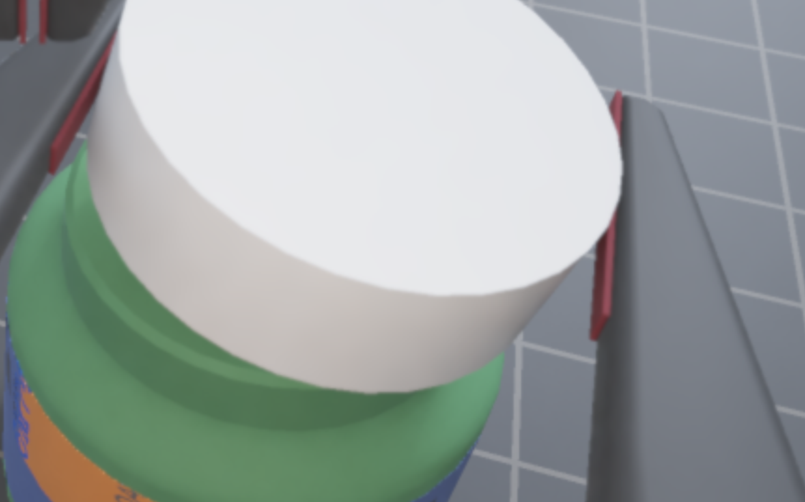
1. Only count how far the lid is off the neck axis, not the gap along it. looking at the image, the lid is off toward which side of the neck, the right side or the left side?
the right side
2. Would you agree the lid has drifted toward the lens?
Yes
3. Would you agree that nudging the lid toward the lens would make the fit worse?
Yes
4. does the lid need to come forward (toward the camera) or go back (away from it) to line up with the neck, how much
back, 2.6 mm
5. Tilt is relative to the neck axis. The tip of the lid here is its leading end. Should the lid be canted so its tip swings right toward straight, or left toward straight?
Right
